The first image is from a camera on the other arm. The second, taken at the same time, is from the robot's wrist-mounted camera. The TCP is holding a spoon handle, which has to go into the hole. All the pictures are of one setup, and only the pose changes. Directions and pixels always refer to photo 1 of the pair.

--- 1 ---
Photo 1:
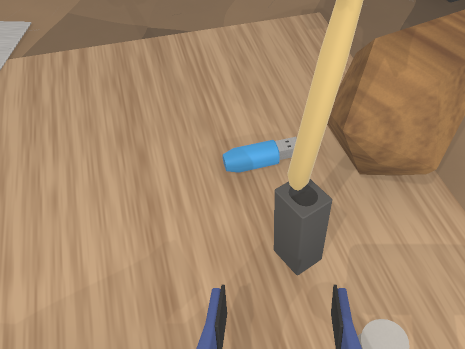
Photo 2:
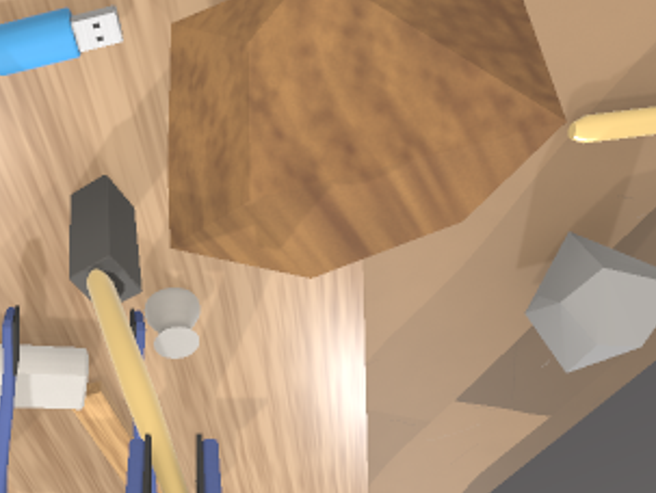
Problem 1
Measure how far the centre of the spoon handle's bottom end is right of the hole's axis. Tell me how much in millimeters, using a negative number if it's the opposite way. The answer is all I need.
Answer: -3.1
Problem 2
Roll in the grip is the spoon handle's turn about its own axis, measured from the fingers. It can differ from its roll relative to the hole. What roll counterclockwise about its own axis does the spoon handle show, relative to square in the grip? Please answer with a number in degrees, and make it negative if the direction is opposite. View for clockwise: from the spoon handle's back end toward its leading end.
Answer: 30
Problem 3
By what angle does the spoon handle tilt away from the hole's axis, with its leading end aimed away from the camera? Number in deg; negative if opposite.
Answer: -8
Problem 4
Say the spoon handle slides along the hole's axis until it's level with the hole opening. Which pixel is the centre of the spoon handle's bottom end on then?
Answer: (295, 186)
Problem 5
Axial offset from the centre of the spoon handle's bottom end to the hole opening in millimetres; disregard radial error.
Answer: 0.6 mm

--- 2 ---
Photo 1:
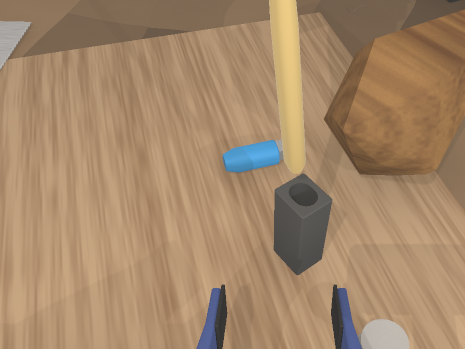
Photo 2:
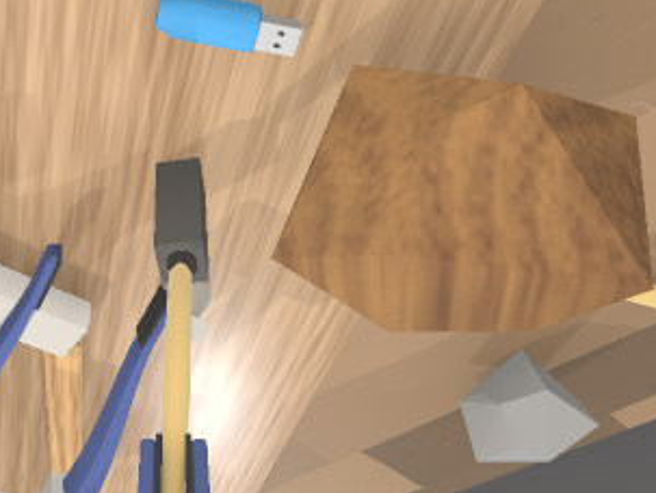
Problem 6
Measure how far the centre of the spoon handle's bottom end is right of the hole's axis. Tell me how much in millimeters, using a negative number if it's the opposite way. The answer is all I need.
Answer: -3.6
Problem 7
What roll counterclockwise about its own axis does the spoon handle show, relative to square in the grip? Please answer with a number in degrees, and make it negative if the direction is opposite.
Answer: 3
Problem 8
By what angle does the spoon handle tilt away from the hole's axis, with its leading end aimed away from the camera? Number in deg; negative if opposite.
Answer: -7
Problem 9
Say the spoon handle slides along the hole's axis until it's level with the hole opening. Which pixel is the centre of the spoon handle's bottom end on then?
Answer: (294, 185)
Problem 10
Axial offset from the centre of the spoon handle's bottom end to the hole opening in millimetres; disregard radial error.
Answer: 8.3 mm
